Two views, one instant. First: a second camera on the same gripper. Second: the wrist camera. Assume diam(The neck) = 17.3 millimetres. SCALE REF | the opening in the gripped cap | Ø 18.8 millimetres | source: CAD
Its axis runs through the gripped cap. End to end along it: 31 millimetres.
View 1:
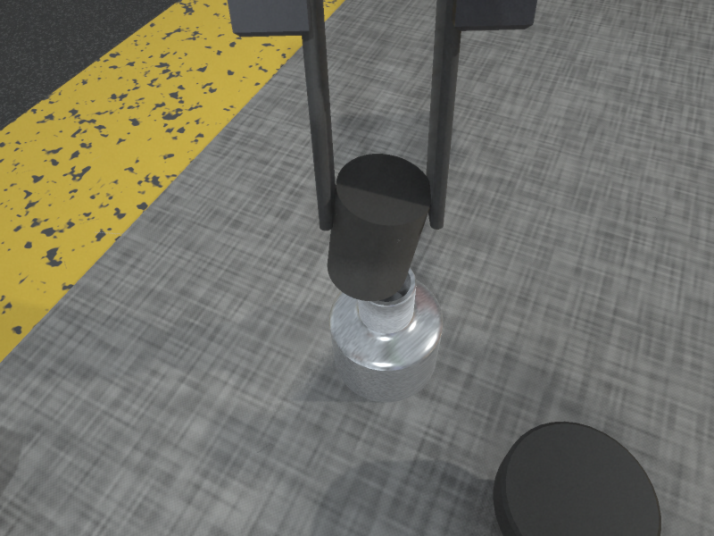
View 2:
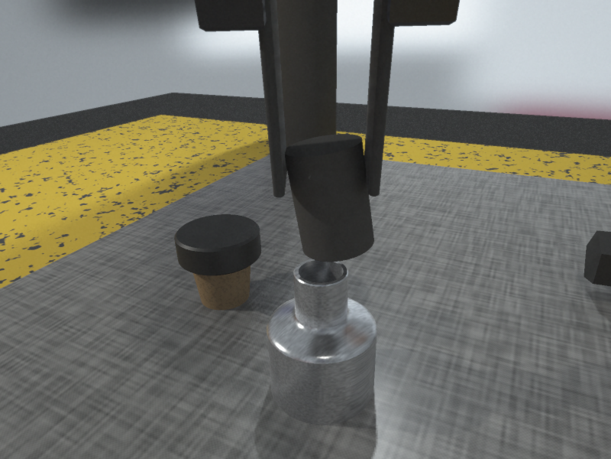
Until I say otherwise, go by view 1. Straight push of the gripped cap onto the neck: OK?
No. Swing the gripped cap's rear end 8° left, pivoting on its leading end. Shift the gripped cap 5.5 mm right and 1.3 mm farther from the camera. Then push it straight on.
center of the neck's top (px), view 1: (386, 281)
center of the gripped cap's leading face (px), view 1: (367, 267)
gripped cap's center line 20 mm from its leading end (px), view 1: (377, 220)
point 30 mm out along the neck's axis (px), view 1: (387, 211)
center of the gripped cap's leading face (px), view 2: (338, 244)
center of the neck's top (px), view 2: (320, 270)
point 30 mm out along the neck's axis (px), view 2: (319, 179)
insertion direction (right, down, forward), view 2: [0.03, 0.90, 0.43]
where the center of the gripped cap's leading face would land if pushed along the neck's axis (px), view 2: (338, 268)
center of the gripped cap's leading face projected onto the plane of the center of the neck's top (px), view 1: (367, 284)

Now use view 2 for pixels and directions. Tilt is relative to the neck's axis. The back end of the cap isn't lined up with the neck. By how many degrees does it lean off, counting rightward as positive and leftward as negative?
-8°

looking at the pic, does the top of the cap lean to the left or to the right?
left
